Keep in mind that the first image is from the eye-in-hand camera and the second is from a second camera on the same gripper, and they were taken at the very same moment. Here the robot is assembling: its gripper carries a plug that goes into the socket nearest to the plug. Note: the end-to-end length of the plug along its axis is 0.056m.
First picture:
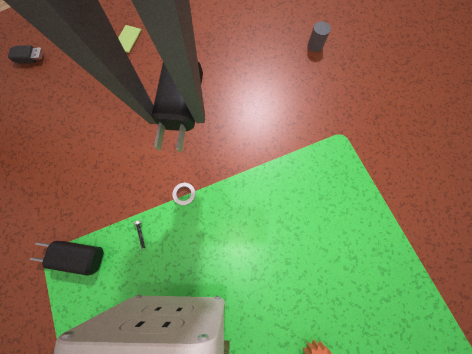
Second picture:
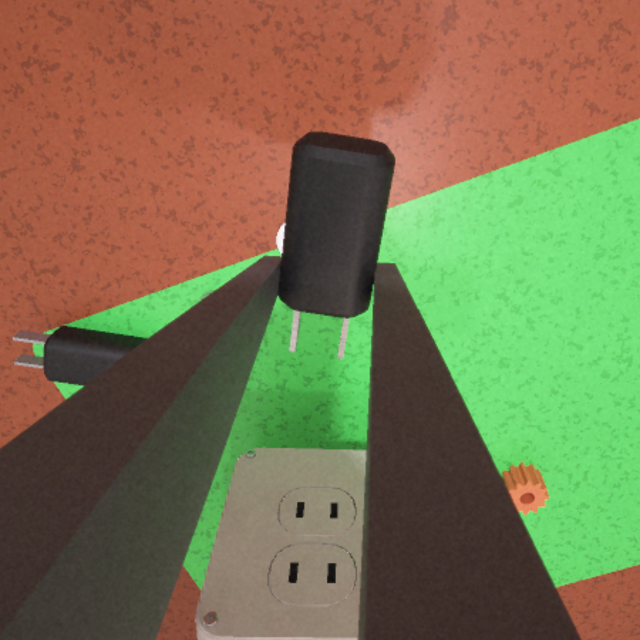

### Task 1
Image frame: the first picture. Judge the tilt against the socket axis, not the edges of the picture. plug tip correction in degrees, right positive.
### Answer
4.7
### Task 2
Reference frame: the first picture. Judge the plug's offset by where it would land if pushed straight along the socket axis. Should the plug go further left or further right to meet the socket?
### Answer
right
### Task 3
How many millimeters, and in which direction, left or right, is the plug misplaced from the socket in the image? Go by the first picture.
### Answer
1 mm, left
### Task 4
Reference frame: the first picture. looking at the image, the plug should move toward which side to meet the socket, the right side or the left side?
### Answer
the right side
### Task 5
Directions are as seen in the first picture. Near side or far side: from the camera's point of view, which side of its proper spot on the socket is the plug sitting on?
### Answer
Near side
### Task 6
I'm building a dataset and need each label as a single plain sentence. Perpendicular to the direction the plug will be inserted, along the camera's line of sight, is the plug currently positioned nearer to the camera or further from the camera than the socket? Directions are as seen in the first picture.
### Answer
It is positioned nearer to the camera.
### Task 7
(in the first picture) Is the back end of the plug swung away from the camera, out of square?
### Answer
No
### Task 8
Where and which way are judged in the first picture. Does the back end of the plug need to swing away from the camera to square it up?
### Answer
Yes
